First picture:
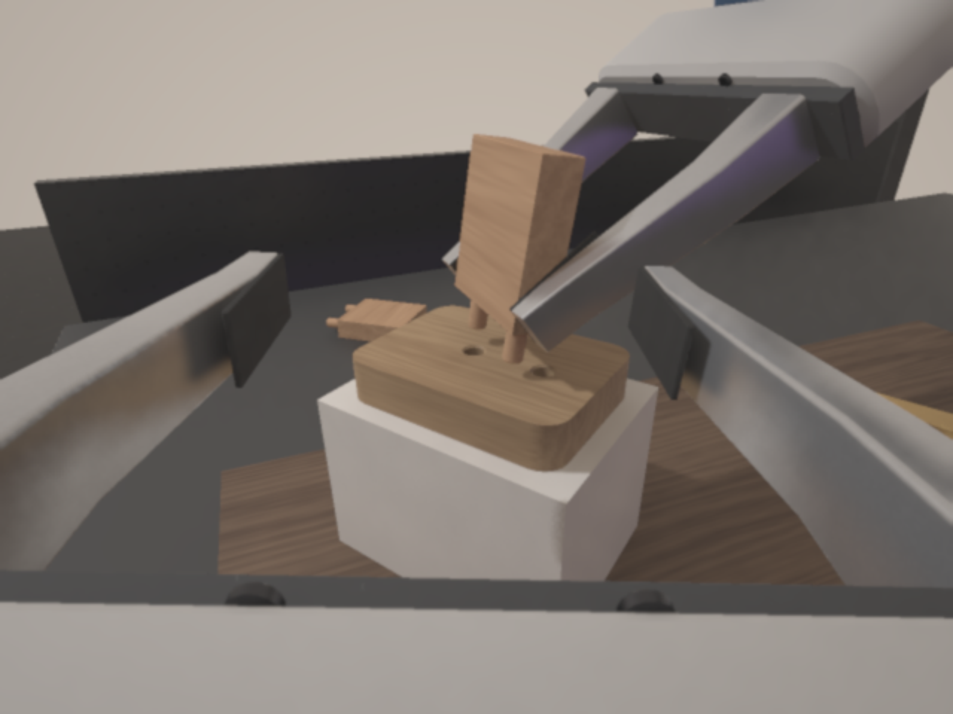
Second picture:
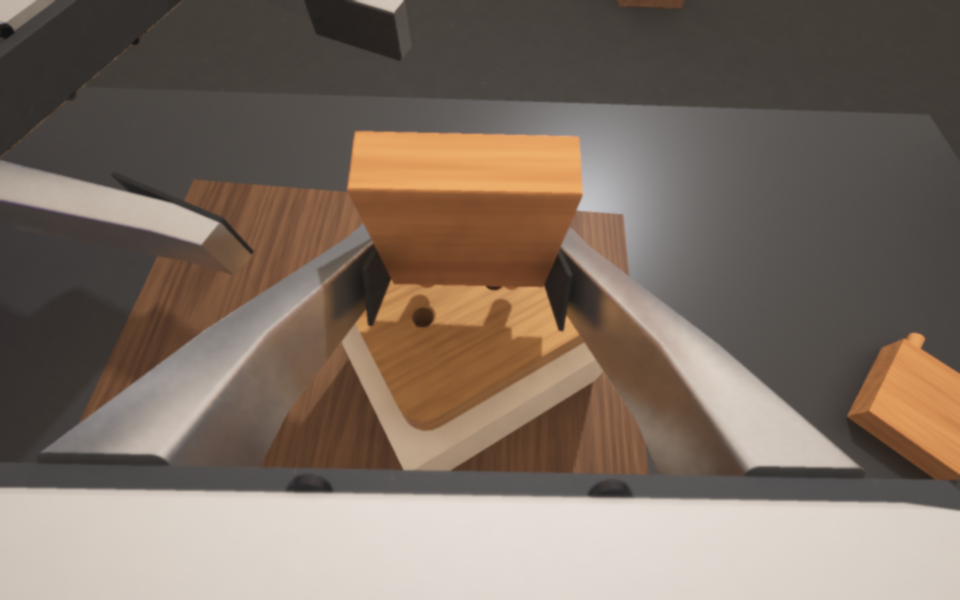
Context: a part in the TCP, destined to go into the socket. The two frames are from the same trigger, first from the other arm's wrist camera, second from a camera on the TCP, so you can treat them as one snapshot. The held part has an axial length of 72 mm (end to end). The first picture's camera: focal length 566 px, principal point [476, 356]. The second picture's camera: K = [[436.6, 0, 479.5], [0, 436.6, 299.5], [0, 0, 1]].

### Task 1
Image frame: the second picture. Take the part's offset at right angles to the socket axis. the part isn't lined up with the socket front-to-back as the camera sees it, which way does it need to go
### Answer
forward, toward the camera
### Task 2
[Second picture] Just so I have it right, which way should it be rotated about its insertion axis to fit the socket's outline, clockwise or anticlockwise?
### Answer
Anticlockwise
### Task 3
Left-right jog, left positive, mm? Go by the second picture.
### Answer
3.8 mm
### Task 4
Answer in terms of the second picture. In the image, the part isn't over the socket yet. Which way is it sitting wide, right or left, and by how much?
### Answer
Right, 3.8 mm
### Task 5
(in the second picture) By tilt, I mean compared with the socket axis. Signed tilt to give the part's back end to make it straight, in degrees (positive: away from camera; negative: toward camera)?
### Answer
+8°
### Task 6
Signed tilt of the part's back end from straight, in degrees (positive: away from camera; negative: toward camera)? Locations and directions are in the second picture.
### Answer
-8°
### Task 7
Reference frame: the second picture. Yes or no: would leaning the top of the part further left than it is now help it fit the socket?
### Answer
no
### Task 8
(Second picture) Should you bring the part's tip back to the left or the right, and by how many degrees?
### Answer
The left, 2°
